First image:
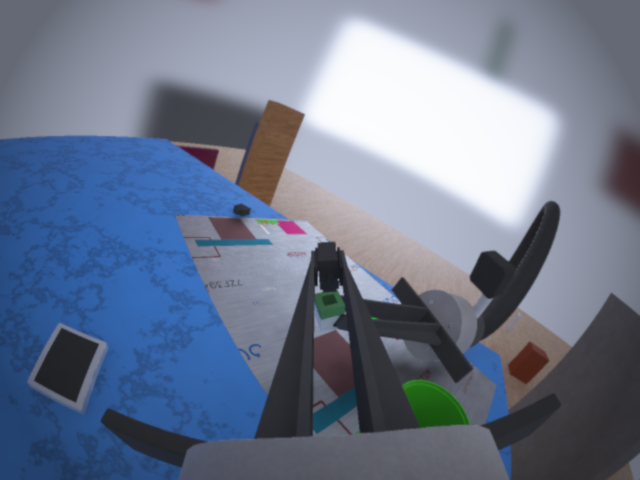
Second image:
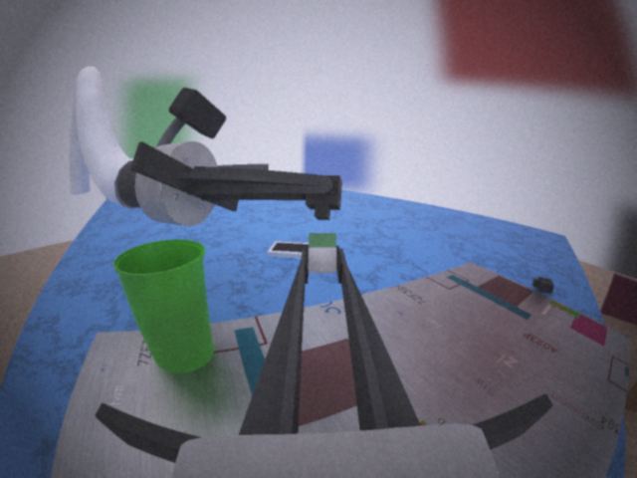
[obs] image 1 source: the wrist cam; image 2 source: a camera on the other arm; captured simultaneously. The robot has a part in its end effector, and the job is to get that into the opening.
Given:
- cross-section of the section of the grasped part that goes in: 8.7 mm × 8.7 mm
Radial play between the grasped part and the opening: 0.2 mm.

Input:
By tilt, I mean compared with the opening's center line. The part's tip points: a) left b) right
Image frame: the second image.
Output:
a
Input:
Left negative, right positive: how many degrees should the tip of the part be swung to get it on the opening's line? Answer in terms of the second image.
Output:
6°
